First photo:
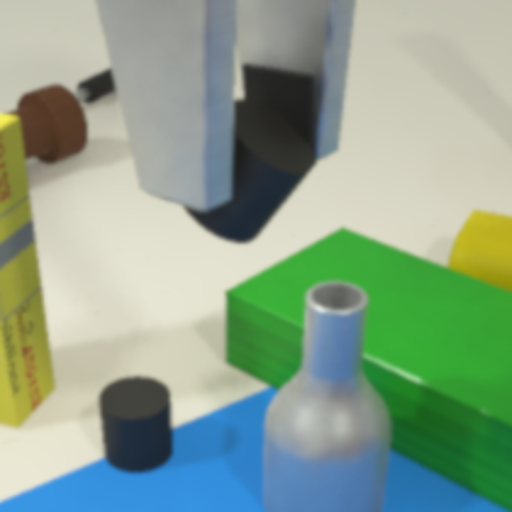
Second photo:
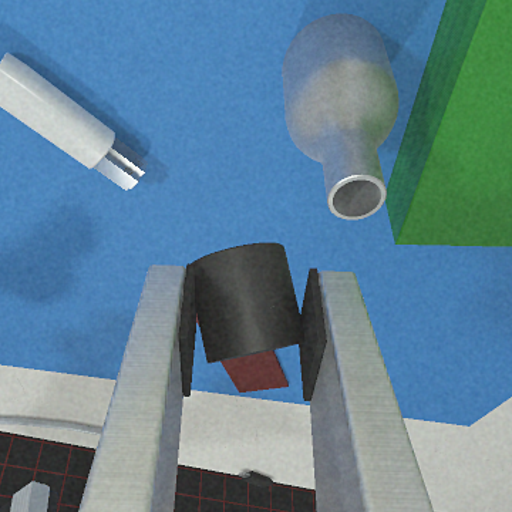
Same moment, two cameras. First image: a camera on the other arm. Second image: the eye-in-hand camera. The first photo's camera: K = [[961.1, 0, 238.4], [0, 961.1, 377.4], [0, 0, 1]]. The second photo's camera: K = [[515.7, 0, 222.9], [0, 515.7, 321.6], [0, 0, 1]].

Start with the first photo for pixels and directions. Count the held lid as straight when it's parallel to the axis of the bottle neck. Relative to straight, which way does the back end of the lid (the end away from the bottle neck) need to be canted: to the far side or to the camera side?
Far side
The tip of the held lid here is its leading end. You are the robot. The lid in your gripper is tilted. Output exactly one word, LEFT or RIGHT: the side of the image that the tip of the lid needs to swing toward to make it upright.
RIGHT
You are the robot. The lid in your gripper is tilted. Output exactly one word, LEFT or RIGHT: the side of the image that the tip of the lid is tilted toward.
LEFT
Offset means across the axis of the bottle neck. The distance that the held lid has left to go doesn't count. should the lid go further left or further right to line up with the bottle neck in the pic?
further right
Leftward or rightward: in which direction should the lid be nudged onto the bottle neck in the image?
Rightward
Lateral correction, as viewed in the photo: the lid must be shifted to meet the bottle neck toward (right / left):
Right
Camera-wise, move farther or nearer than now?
Farther
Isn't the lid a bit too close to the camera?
Yes
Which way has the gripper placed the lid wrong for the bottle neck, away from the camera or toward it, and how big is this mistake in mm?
Toward the camera, 16 mm.
